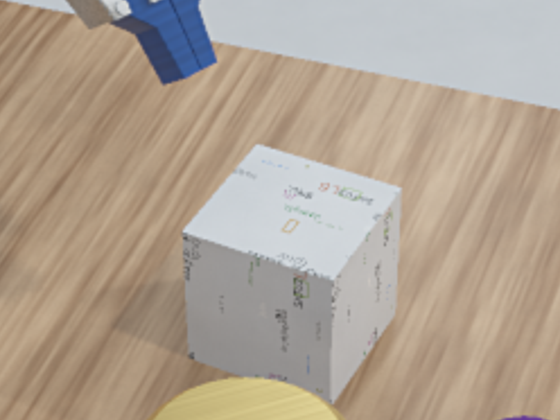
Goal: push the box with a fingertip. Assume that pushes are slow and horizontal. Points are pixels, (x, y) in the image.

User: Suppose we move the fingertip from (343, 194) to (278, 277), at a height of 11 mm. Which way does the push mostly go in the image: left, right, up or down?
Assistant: down

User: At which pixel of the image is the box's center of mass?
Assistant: (293, 274)

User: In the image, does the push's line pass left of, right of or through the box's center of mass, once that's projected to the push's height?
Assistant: Left of it

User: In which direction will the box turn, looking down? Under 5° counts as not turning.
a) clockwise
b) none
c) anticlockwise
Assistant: c
